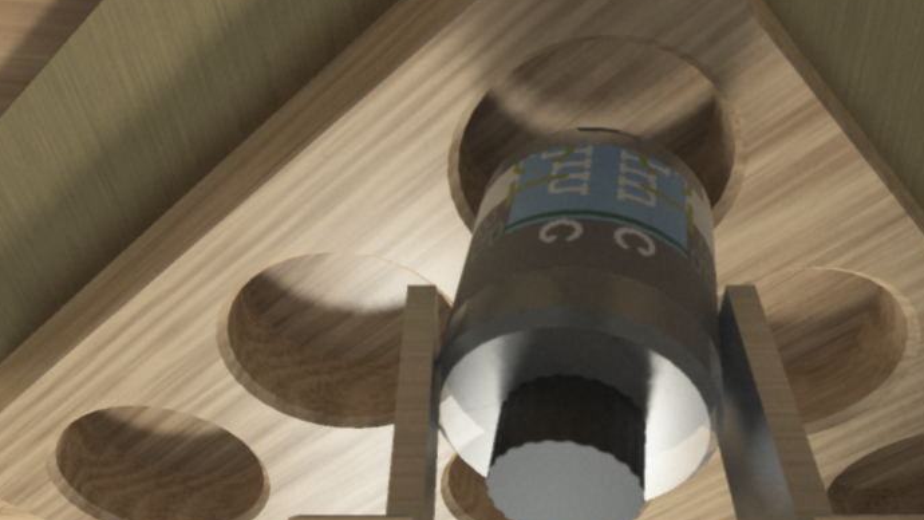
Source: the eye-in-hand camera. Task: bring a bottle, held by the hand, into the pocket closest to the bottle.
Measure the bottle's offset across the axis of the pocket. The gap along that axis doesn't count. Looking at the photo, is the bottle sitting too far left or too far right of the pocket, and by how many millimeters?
Too far left, 2 mm
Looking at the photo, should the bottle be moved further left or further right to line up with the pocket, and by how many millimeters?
Further right, 2 mm
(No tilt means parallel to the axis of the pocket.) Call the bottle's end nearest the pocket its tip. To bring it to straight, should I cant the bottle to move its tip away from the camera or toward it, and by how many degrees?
Tip toward the camera, 3°
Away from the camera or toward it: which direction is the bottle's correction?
Toward the camera.
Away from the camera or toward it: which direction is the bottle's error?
Away from the camera.
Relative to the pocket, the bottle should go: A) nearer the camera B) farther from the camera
A
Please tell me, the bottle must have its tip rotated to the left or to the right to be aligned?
To the left.
